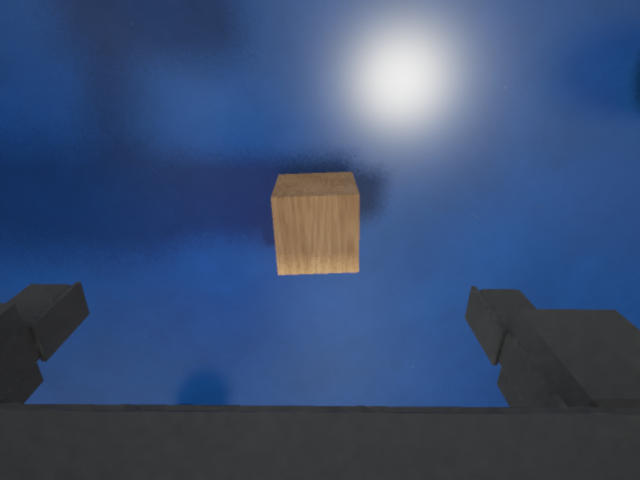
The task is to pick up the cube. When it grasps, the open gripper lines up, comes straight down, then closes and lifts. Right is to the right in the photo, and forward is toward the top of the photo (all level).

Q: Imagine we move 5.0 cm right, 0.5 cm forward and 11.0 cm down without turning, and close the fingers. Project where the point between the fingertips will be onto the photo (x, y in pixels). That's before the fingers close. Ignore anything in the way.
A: (388, 178)

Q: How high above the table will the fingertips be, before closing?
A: 1.0 cm

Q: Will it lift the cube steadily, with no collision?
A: No

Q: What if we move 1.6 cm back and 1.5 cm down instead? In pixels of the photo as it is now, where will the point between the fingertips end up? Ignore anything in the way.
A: (284, 315)

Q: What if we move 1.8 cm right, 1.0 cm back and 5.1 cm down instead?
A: (334, 252)

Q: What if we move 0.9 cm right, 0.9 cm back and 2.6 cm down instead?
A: (312, 281)

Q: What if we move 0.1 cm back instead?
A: (278, 301)

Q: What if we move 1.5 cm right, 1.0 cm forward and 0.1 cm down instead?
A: (330, 265)

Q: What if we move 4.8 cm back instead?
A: (284, 420)

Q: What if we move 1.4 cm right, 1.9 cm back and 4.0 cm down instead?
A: (324, 283)
